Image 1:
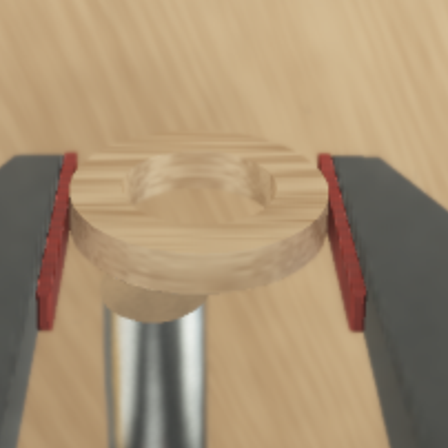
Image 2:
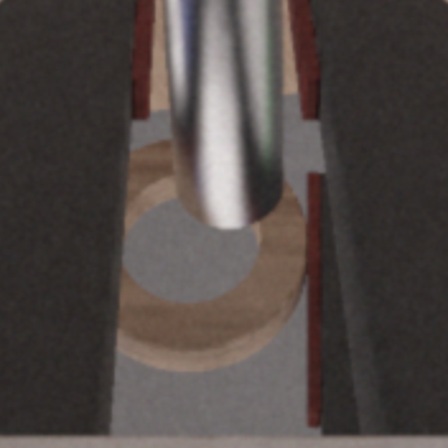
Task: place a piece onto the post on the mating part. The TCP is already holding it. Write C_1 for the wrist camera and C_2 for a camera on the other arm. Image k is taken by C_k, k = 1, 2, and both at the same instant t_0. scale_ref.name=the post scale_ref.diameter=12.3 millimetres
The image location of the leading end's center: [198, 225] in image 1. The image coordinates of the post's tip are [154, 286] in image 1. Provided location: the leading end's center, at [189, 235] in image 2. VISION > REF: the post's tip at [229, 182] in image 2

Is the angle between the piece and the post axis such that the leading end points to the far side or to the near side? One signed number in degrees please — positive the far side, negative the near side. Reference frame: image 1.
-5
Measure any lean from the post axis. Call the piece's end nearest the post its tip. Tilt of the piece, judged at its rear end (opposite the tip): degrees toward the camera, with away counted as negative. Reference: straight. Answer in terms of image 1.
-5°
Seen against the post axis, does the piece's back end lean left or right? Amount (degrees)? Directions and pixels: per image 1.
1° right
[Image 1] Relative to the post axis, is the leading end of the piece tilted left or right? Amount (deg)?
1° left
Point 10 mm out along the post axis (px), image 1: [153, 211]
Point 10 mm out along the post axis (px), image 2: [231, 237]
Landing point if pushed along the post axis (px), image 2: [185, 186]
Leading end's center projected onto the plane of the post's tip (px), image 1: [198, 290]
